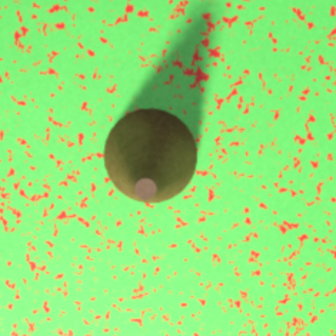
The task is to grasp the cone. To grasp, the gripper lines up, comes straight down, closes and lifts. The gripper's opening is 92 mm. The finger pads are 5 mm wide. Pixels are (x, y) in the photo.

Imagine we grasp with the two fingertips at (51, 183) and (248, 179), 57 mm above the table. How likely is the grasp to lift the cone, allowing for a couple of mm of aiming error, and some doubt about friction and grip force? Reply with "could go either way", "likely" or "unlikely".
likely
